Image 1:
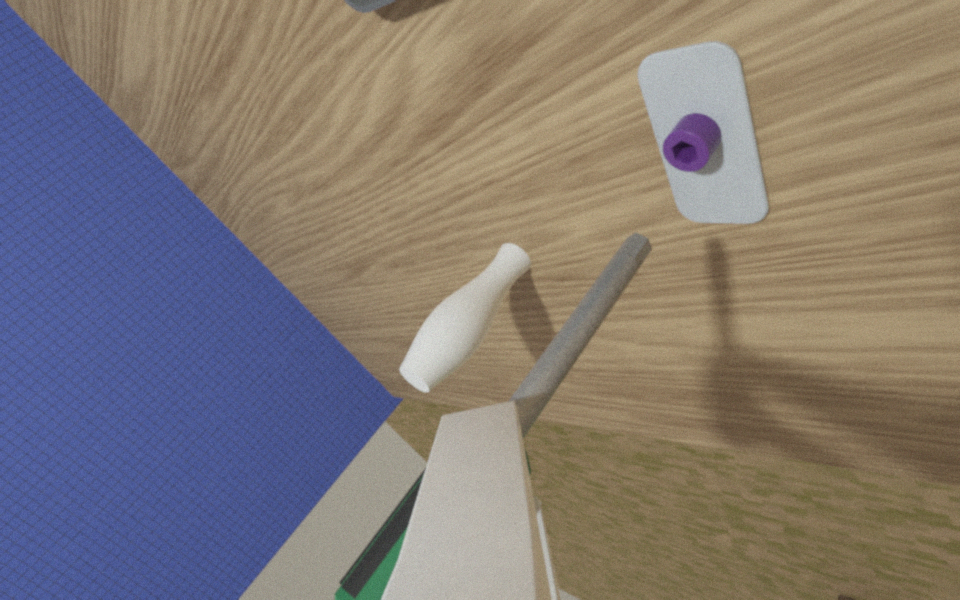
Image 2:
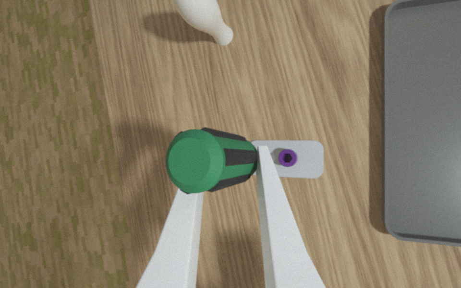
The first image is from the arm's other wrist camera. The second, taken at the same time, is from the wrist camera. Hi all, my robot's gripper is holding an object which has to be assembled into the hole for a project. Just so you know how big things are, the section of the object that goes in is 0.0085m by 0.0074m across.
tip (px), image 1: x=640, y=242
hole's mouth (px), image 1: x=684, y=152
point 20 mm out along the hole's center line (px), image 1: x=658, y=189
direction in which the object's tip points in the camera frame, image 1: [0.57, -0.69, 0.44]
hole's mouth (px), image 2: x=287, y=158
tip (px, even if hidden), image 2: x=270, y=158
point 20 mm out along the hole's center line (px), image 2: x=283, y=158
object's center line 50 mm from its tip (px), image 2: x=253, y=158
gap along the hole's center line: 37.0 mm
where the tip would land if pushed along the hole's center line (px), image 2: x=278, y=157
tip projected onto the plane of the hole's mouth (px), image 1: x=688, y=171
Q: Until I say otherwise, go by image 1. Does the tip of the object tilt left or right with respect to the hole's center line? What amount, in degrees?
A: 0 degrees
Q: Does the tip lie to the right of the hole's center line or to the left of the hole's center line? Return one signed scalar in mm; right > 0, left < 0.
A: 4.7
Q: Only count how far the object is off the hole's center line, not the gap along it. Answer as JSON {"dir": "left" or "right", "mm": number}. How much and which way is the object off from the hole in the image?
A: {"dir": "right", "mm": 4.7}
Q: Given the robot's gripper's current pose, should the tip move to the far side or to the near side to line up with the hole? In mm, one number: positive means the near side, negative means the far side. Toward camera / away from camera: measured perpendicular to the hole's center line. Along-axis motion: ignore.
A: 5.7
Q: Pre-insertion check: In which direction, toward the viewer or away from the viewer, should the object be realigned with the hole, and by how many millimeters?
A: Toward the viewer, 5.7 mm
